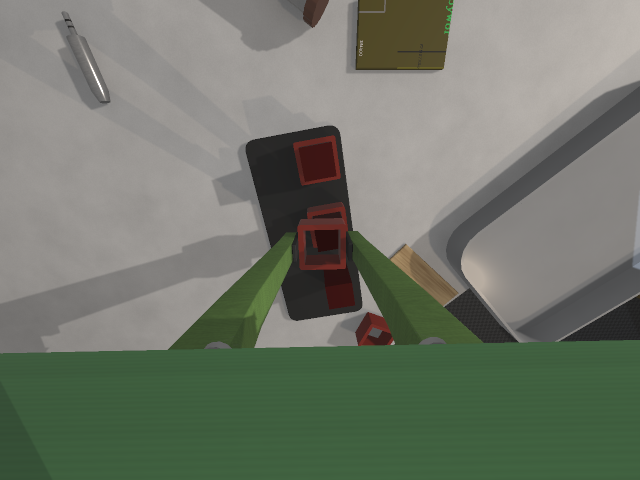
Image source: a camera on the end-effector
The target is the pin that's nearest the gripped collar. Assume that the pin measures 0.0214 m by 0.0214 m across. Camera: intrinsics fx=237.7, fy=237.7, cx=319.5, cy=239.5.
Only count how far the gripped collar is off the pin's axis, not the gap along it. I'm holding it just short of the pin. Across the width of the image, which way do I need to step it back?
To the right.

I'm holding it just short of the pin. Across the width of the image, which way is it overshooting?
To the left.

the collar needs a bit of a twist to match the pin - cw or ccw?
ccw
